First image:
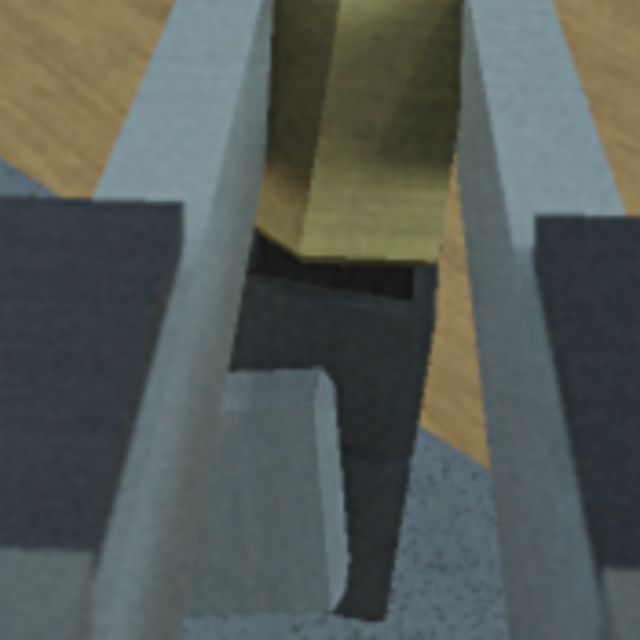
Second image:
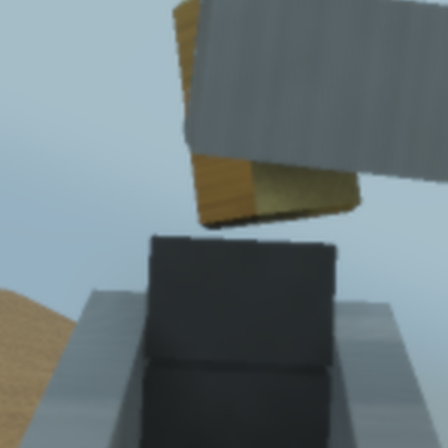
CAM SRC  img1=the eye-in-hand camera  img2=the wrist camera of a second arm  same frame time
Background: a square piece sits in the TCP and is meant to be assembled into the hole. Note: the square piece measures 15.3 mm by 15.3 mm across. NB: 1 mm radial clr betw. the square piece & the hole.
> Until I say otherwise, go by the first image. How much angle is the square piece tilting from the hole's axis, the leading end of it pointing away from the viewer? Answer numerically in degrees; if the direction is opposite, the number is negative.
-10
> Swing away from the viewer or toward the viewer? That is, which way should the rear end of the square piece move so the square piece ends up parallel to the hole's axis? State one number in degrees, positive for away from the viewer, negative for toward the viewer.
-10
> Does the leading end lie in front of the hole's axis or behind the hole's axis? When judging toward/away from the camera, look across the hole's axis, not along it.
In front
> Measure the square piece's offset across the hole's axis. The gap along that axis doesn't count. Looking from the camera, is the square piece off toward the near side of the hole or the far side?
Near side
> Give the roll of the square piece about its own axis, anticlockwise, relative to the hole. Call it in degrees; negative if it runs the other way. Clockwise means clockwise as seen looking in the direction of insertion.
29
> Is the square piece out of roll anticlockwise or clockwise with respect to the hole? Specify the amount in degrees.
Anticlockwise, 29°
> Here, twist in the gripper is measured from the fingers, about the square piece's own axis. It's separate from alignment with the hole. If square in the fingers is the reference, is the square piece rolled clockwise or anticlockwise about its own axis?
Anticlockwise
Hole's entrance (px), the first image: (333, 253)
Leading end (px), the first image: (334, 246)
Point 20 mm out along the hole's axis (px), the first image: (363, 69)
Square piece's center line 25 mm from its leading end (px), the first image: (373, 2)
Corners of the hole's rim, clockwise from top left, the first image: (263, 209), (417, 236), (412, 302), (241, 271)
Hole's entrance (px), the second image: (243, 240)
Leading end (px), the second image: (279, 221)
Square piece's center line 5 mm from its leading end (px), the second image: (275, 182)
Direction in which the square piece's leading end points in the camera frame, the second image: [0.12, 0.99, -0.04]
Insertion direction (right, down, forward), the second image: [-0.05, 1.00, -0.05]
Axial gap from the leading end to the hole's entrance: 2.6 mm
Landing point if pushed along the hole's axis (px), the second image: (279, 241)
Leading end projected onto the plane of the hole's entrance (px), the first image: (330, 270)
